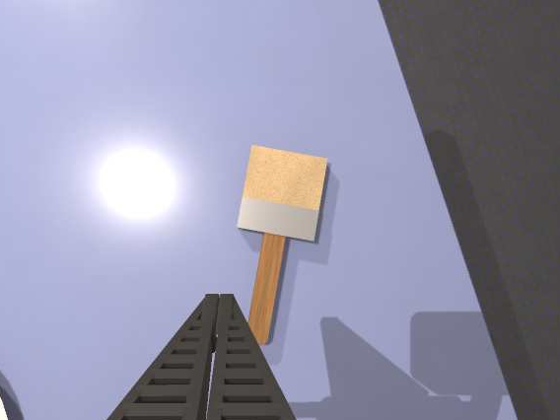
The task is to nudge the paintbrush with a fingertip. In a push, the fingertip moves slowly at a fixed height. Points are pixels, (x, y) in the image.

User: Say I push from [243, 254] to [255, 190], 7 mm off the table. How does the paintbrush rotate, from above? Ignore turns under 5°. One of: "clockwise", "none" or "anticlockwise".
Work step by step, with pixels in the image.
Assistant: In the image, it goes mostly up.
The center of mass is at [276, 223].
The push's line passes left of the center of mass.
Pushing up, left of the center of mass, turns it clockwise.
Answer: clockwise
